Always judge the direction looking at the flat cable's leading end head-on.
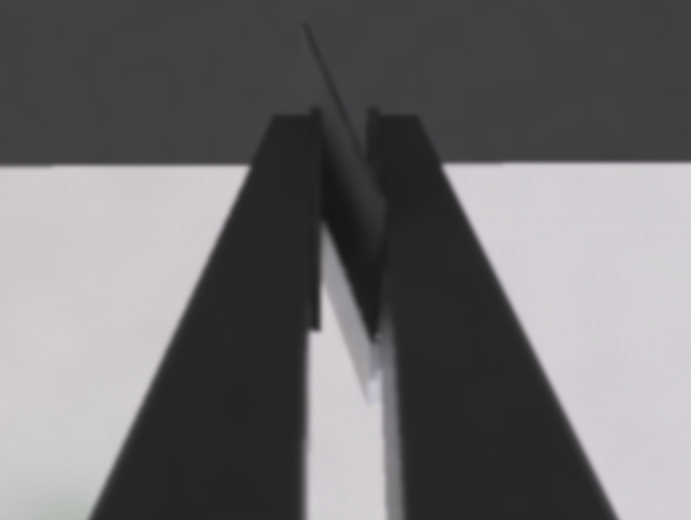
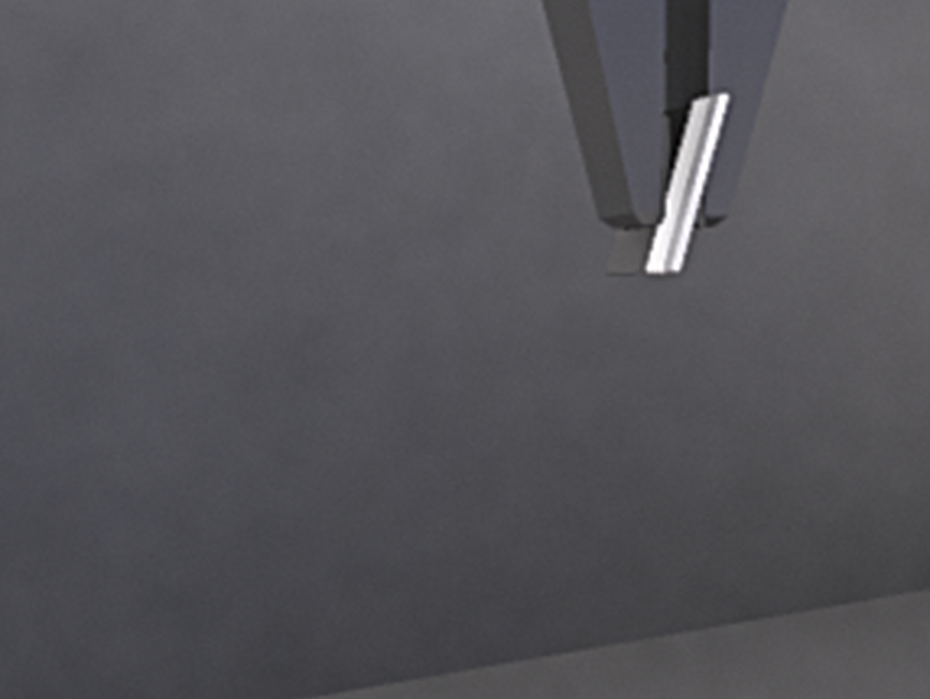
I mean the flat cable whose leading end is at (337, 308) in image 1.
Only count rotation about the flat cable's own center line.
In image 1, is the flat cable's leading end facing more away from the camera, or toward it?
away
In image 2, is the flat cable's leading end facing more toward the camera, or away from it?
toward
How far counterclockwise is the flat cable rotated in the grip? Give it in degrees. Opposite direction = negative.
-16
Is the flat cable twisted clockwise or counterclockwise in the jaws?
clockwise
